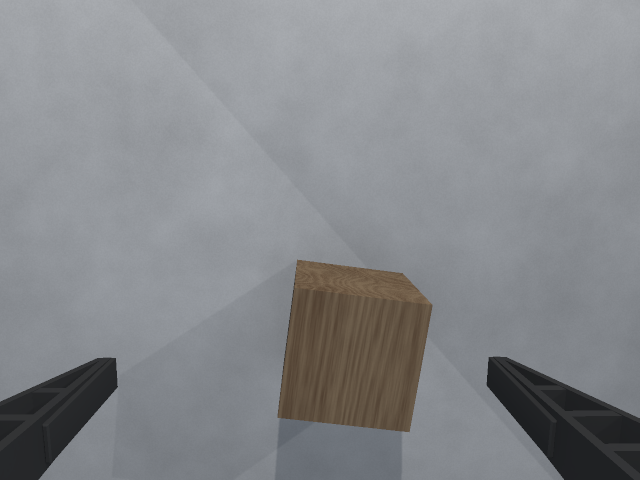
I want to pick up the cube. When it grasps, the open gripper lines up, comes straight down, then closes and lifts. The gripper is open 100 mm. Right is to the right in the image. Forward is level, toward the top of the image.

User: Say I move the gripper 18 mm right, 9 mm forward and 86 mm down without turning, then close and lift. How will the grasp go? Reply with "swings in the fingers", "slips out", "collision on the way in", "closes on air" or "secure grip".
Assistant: slips out

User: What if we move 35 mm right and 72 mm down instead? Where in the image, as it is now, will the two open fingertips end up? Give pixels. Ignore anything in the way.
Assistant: [271, 296] and [500, 296]

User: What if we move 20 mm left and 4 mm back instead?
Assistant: [43, 387] and [414, 385]
